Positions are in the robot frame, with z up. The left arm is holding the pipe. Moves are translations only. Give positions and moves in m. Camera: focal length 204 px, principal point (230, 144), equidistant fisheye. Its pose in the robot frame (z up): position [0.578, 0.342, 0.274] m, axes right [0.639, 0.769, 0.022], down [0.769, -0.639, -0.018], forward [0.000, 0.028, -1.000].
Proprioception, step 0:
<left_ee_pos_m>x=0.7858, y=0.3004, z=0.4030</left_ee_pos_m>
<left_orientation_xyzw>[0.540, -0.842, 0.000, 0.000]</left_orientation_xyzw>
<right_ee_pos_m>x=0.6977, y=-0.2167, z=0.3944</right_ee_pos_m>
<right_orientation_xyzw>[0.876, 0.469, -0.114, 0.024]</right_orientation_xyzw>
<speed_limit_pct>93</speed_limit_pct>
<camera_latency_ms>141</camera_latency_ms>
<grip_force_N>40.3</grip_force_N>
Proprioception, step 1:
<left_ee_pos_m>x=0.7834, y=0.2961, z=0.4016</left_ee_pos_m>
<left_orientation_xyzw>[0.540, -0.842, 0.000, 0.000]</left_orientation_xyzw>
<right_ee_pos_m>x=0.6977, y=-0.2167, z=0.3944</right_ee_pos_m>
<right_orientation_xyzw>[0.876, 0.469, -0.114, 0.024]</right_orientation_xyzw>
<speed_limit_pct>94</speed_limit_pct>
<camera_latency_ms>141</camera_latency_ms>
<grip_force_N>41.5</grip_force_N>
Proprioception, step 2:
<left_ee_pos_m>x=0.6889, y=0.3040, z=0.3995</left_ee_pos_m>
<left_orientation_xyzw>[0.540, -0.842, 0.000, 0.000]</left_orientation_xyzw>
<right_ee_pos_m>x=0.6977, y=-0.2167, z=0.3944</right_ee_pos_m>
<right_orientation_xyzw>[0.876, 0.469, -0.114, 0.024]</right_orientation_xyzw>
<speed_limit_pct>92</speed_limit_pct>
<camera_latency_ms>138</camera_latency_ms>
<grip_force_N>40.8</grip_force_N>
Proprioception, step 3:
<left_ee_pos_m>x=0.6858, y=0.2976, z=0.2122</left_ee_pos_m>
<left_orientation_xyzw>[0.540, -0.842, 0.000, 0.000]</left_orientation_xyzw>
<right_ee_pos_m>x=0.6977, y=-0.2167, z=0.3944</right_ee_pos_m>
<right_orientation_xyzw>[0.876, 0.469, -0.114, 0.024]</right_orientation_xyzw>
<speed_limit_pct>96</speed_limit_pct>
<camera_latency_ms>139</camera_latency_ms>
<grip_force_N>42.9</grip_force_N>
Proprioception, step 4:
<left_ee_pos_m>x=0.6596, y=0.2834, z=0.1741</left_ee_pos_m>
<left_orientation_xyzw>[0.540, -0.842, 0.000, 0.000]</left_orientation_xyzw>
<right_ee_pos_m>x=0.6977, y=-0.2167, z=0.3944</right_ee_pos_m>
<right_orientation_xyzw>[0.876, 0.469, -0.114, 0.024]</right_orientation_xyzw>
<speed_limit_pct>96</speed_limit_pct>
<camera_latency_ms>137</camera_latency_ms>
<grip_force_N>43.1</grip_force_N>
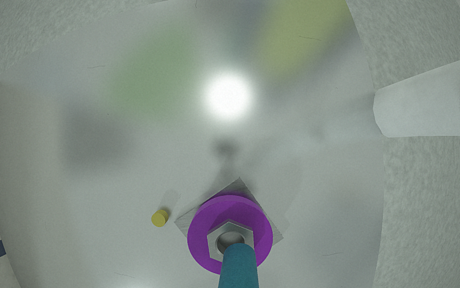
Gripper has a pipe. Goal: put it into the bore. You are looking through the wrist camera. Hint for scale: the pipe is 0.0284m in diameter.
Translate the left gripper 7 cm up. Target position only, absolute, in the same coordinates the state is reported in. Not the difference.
x=0.6596, y=0.2834, z=0.2441
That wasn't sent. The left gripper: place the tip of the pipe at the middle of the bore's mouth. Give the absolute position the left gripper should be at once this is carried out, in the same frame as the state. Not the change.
x=0.6575, y=0.2764, z=0.1458
